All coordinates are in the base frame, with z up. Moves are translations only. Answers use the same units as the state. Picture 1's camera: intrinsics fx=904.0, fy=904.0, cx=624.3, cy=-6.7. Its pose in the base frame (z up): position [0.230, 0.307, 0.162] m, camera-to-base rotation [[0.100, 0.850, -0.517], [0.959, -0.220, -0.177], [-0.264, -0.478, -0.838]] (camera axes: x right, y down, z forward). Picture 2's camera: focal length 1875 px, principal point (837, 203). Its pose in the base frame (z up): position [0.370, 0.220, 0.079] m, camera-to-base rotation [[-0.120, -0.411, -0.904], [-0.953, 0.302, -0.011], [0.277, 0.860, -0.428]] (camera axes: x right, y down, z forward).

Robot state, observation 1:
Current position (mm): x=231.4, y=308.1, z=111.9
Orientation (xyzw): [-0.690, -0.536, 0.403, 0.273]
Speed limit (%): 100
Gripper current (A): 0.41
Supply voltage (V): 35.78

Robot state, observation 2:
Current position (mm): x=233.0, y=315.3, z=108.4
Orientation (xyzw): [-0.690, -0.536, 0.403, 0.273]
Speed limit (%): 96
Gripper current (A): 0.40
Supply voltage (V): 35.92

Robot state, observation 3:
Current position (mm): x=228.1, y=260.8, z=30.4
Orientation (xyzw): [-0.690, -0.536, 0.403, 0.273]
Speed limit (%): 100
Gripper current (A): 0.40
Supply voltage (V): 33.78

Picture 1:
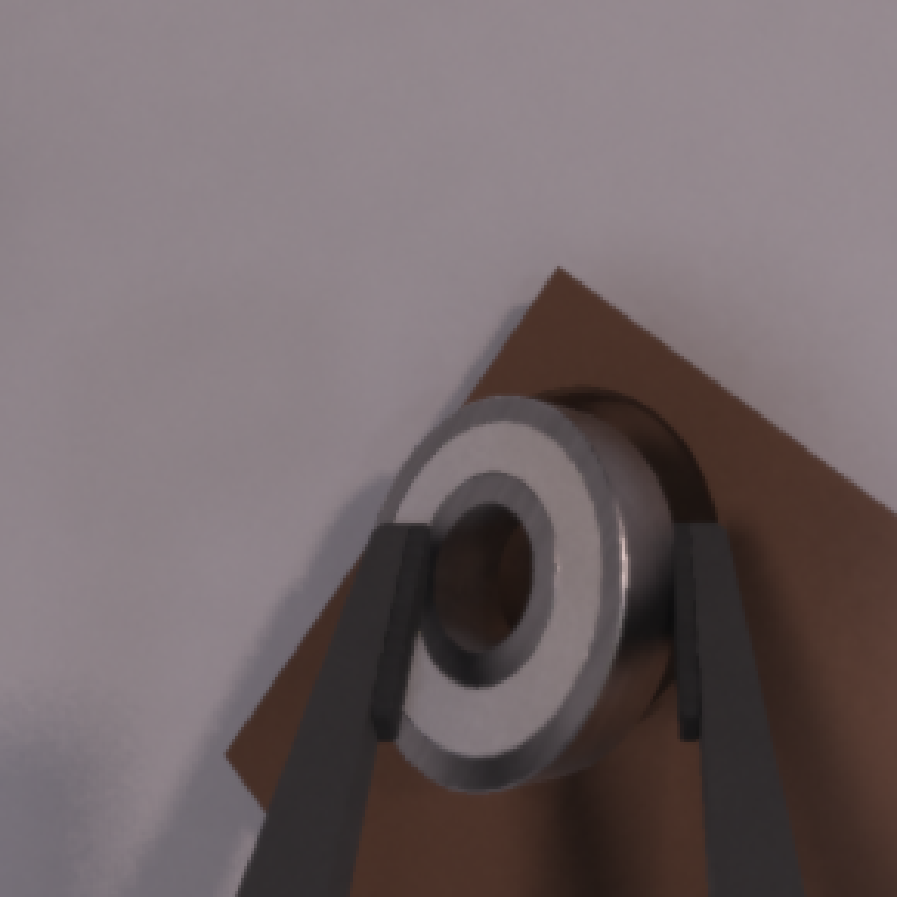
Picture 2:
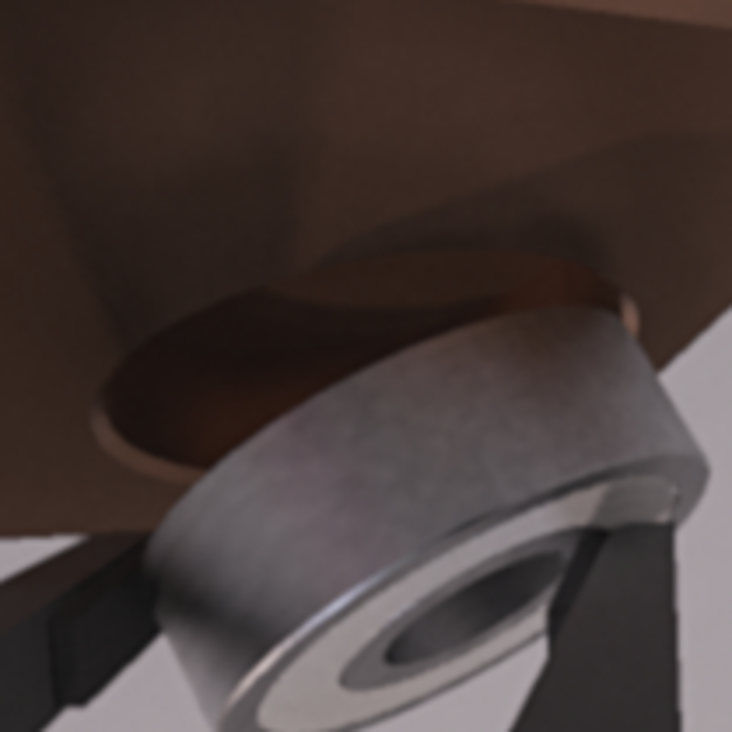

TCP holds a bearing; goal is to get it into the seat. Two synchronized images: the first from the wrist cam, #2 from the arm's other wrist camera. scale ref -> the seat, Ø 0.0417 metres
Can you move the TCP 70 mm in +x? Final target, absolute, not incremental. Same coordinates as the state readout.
x=298.1, y=260.8, z=30.4
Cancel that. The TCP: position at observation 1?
x=231.4, y=308.1, z=111.9
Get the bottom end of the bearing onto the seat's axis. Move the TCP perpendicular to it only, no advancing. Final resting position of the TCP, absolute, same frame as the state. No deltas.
x=225.3, y=262.1, z=30.4
